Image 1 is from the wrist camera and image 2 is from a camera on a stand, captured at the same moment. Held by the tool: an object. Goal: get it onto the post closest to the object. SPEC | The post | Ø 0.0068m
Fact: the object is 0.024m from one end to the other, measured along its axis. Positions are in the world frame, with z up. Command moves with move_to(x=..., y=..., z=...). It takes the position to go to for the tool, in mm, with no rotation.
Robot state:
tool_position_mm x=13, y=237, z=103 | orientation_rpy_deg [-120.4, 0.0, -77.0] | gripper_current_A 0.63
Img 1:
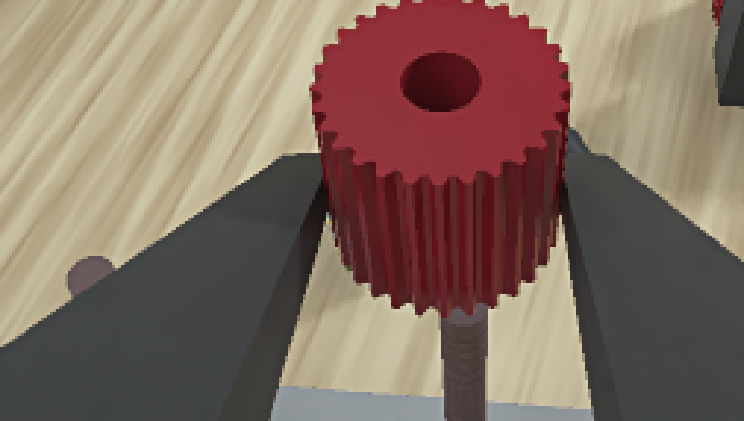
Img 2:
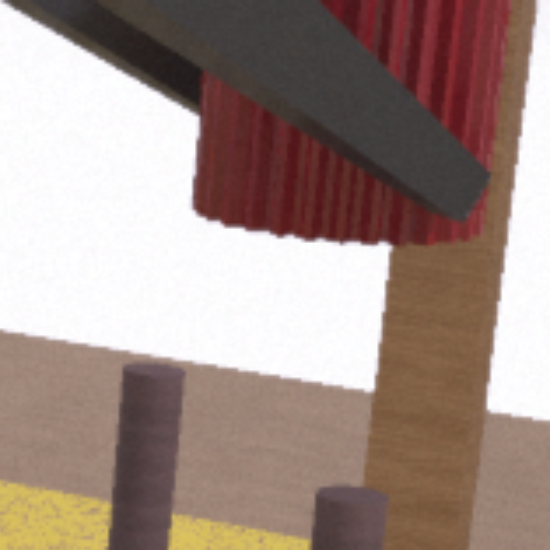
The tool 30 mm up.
move_to(x=13, y=237, z=133)
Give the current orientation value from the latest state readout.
[-120.4, 0.0, -77.0]
